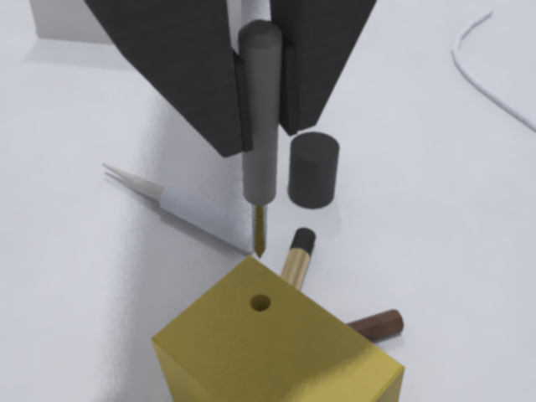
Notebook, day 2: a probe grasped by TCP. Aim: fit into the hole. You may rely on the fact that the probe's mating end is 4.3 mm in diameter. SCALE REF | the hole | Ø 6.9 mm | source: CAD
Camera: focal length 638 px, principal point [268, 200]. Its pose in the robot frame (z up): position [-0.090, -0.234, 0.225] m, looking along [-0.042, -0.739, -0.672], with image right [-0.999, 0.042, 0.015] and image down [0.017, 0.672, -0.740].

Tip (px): [259, 257]
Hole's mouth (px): [260, 302]
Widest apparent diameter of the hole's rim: 20 px
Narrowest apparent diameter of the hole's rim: 17 px
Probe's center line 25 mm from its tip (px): [259, 210]
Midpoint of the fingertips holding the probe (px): [260, 129]
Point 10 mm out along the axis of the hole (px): [258, 284]
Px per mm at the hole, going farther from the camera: 2.5
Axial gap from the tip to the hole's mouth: 25.3 mm
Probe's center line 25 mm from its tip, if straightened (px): [253, 202]
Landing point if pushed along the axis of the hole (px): [264, 304]
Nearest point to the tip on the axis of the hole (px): [254, 255]
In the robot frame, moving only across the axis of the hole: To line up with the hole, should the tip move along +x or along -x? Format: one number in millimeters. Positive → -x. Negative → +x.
-1.4
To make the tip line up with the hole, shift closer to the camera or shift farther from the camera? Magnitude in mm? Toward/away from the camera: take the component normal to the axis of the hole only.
1.1 mm farther
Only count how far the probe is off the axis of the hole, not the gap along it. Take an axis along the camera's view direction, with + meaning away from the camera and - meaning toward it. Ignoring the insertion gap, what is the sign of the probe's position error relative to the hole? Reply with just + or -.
-
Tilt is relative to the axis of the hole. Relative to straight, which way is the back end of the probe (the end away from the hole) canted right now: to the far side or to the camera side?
Camera side
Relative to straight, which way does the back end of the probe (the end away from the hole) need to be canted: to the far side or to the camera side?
Far side
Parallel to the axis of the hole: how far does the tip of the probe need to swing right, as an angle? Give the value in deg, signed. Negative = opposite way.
3.3
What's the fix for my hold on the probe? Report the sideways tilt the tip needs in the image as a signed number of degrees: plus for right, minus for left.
3.3°
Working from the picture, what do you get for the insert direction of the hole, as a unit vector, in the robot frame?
[-0.08, -0.07, -0.99]
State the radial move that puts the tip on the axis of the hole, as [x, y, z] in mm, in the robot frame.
[1.4, -1.0, 0.0]
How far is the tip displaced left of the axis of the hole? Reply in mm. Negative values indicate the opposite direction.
-1.4
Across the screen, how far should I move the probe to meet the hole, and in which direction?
1.4 mm to the left
